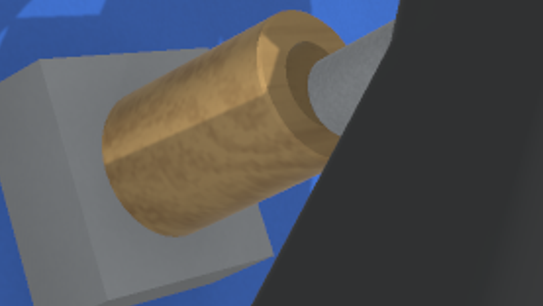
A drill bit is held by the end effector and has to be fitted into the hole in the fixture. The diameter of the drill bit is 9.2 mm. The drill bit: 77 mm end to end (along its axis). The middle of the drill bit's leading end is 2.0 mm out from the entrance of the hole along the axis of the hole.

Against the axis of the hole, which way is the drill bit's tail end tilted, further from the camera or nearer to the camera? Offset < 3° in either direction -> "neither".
Nearer
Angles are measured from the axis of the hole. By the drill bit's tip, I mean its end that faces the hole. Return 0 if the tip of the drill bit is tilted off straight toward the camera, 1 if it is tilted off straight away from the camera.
1
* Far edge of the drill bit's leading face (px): (354, 89)
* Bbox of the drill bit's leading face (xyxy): [308, 68, 359, 132]
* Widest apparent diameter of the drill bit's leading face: 67 px
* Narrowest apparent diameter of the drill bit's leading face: 46 px
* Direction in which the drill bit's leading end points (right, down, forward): [-0.73, 0.43, 0.53]
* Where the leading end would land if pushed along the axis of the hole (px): (321, 106)
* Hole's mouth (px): (317, 83)
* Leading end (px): (334, 99)
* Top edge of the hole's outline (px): (298, 42)
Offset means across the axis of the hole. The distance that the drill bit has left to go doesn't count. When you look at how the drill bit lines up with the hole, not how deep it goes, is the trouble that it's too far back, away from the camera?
No
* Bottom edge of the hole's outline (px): (337, 125)
